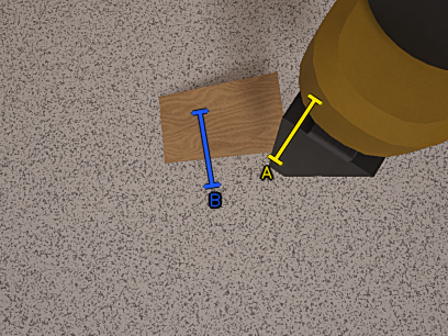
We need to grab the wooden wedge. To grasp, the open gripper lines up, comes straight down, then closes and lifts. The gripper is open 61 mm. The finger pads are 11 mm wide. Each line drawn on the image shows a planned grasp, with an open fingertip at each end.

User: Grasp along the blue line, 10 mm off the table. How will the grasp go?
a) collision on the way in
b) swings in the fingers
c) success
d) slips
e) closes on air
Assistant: a
